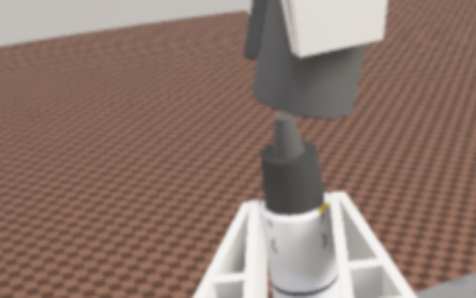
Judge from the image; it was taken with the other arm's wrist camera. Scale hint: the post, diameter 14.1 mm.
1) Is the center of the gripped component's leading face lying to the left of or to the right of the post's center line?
right
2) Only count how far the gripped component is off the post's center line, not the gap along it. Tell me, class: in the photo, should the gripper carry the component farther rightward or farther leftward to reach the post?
It should carry it farther leftward.
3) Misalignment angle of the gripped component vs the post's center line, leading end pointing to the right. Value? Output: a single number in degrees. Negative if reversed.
-17
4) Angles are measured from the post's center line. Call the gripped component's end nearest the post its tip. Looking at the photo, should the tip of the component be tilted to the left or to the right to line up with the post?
To the right.
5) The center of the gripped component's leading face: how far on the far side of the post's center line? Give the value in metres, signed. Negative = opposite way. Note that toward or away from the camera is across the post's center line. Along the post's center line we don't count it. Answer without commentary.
-0.0307
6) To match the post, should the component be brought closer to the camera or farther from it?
Farther
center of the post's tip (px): [283, 116]
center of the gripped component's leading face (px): [302, 102]
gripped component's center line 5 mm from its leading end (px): [307, 74]
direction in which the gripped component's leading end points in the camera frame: [-0.18, 0.93, 0.32]
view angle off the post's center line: 69°
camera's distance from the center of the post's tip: 16.3 cm
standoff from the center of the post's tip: 0.0140 m
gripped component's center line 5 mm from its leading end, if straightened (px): [299, 75]
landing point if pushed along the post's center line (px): [310, 175]
